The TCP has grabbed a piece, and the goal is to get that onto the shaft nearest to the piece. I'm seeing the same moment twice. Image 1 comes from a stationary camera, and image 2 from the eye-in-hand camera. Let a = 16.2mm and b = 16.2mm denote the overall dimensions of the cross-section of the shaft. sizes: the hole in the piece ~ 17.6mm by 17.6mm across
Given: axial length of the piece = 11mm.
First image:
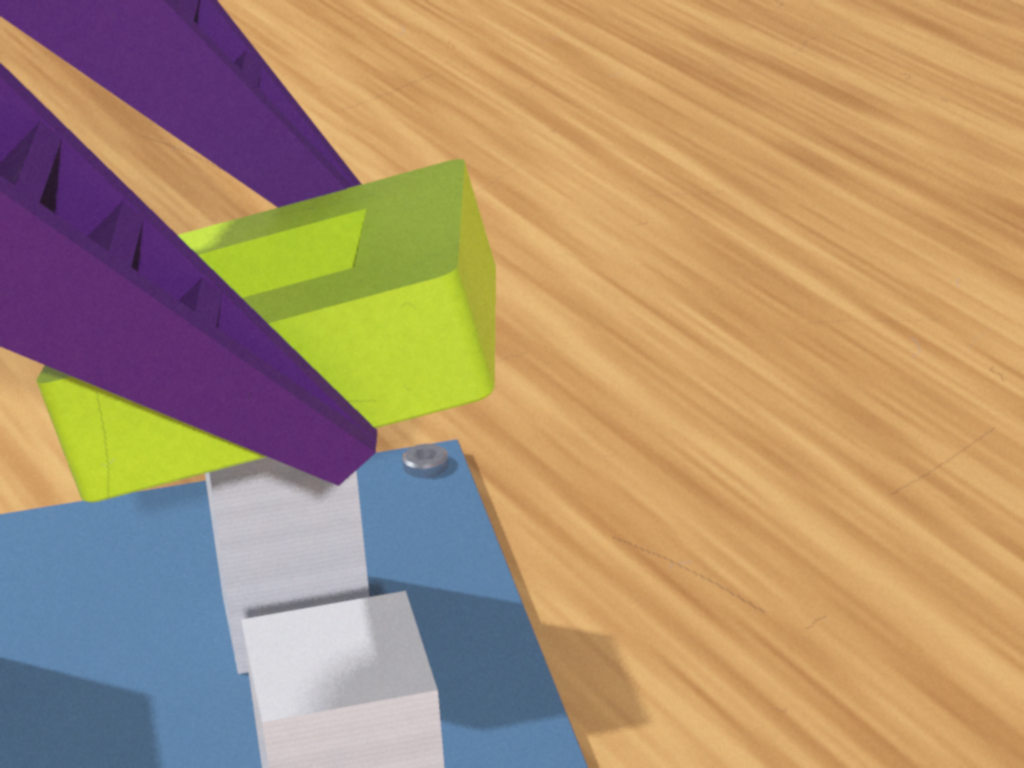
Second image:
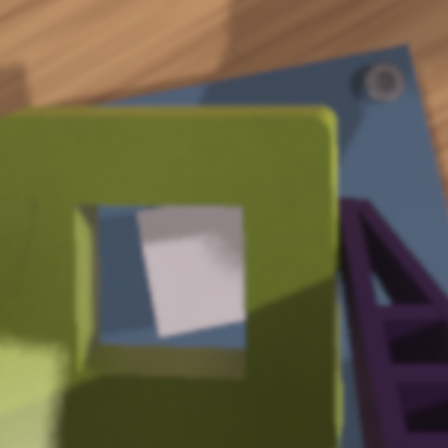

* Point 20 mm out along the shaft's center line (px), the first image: [316, 476]
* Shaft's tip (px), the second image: [208, 261]
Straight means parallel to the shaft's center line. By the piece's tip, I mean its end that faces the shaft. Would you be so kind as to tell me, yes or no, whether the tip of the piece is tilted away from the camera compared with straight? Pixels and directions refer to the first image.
No
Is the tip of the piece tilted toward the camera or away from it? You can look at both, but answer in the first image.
toward
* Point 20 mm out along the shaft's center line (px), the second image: [213, 261]
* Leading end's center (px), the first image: [303, 376]
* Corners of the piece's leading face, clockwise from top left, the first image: [144, 359], [497, 264], [495, 398], [78, 508]
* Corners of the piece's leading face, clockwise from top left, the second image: [17, 105], [336, 105], [342, 435], [23, 422]
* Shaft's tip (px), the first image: [336, 654]
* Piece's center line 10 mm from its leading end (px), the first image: [269, 274]
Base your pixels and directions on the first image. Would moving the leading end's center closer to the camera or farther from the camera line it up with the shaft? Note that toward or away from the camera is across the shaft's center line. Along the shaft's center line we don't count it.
Closer
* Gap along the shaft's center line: 27.8 mm
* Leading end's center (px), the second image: [176, 266]
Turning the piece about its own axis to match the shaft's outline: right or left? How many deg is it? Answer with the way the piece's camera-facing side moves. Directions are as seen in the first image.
11.0° right
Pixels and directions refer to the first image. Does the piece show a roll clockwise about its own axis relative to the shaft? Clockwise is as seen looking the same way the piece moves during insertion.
Yes
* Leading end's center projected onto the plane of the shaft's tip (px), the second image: [175, 266]
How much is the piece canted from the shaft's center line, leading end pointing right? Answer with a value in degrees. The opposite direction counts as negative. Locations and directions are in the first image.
11.3
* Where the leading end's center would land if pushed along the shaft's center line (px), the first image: [332, 626]
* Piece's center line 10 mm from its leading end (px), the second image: [161, 288]
